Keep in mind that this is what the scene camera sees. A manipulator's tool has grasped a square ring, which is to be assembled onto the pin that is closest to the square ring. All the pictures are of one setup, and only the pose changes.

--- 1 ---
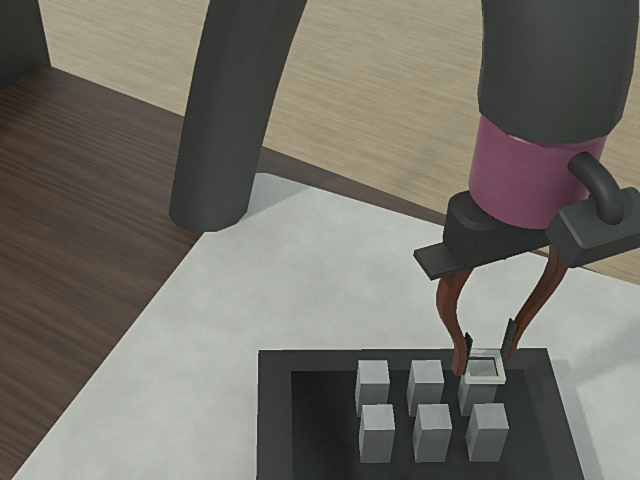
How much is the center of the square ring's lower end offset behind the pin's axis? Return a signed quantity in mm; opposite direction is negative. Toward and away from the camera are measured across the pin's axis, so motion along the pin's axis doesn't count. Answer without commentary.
0
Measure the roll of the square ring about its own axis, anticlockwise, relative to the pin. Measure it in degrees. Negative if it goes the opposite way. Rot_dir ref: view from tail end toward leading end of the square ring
-1
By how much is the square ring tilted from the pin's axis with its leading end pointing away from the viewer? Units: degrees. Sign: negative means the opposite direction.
0
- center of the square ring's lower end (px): x=482, y=368
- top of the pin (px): x=481, y=371
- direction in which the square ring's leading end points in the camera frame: [-0.03, 0.73, 0.69]
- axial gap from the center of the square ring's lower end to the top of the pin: 3 mm

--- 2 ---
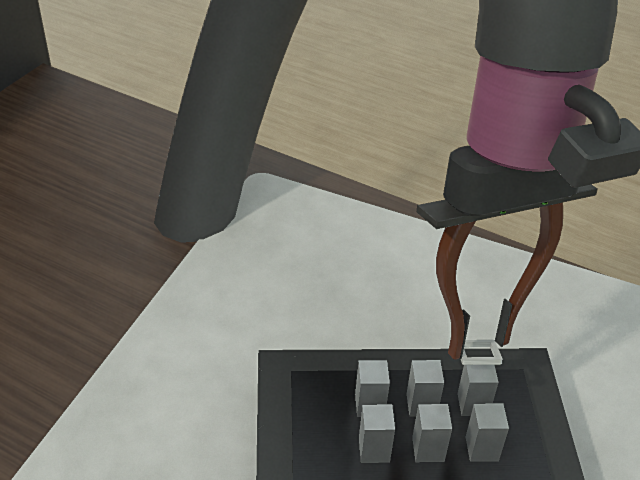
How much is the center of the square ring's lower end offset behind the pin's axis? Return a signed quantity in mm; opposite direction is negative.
8
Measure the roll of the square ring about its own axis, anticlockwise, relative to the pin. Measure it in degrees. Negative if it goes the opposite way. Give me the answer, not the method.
-1
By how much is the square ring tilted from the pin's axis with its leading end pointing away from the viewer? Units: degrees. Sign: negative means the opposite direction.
-19
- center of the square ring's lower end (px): x=478, y=354
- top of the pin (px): x=481, y=371
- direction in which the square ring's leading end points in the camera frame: [0.00, 0.92, 0.39]
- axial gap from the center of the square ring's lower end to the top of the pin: 7 mm

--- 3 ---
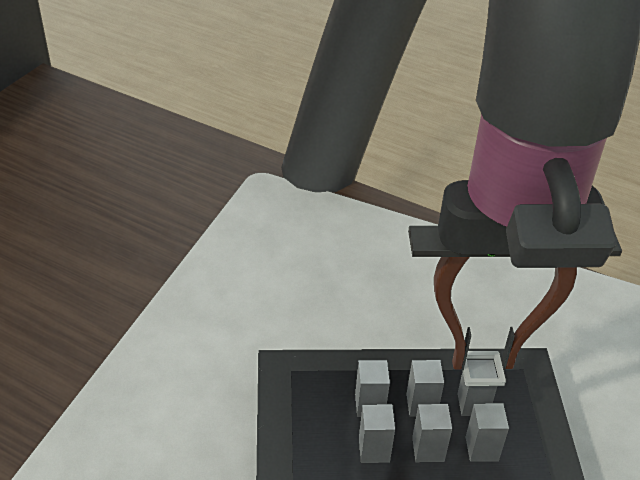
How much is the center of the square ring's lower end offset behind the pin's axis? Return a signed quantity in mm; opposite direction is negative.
0
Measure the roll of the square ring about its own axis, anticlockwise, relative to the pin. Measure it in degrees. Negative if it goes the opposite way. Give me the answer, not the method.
0
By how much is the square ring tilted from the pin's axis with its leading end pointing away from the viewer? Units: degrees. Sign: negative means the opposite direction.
0
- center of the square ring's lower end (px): x=481, y=370
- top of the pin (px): x=481, y=371
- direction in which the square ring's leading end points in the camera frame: [-0.03, 0.73, 0.69]
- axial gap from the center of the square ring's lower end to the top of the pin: 1 mm

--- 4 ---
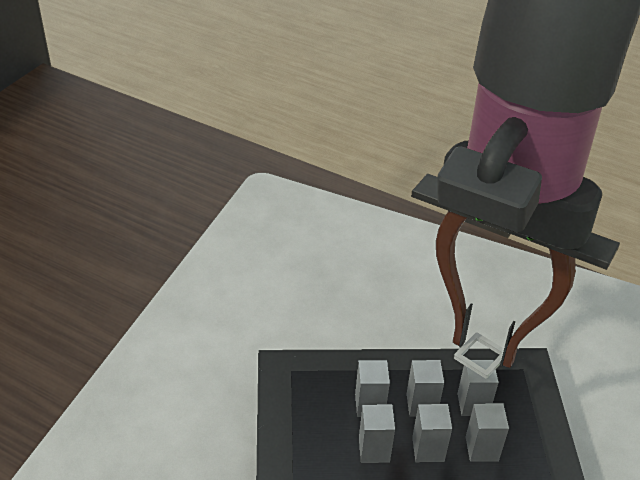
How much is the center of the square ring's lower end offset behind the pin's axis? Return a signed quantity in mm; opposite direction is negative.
5
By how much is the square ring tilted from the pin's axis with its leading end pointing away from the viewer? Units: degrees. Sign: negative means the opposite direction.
1
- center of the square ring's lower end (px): x=480, y=356
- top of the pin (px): x=481, y=371
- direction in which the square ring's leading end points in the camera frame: [0.01, 0.72, 0.69]
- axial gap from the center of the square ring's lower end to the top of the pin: 9 mm
